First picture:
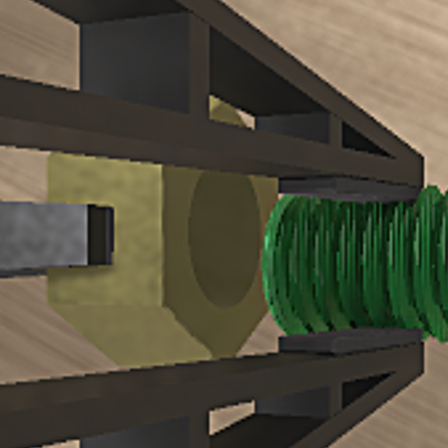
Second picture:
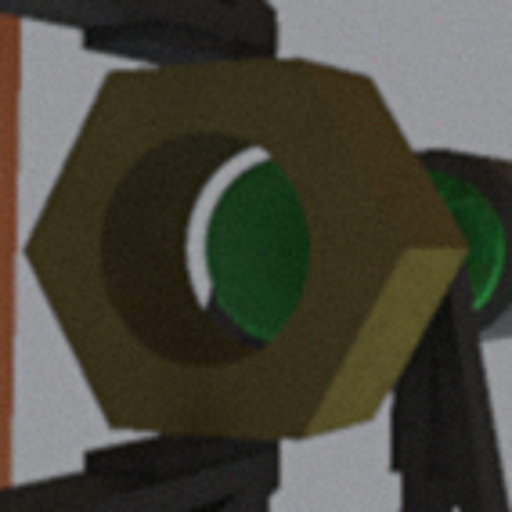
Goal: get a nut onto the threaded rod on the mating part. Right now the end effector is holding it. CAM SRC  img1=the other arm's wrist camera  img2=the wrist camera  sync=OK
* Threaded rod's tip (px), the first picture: [292, 263]
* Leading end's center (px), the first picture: [227, 232]
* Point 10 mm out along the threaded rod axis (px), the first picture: [236, 263]
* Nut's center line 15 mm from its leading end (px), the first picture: [146, 233]
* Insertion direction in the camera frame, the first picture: [0.93, 0.00, -0.36]
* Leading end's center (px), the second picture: [282, 249]
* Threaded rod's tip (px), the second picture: [284, 248]
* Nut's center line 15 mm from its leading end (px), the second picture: [224, 249]
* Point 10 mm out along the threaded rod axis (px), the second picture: [249, 248]
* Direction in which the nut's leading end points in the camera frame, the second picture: [0.47, -0.01, 0.88]
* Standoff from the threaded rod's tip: 11.6 mm
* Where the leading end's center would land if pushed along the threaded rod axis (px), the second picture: [321, 249]
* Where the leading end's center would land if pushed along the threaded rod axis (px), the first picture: [292, 232]

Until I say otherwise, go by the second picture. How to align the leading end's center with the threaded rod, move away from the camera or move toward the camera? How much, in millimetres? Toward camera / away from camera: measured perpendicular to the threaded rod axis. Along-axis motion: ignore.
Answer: 5.0 mm away

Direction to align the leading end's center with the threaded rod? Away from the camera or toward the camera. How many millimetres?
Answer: 5.0 mm away
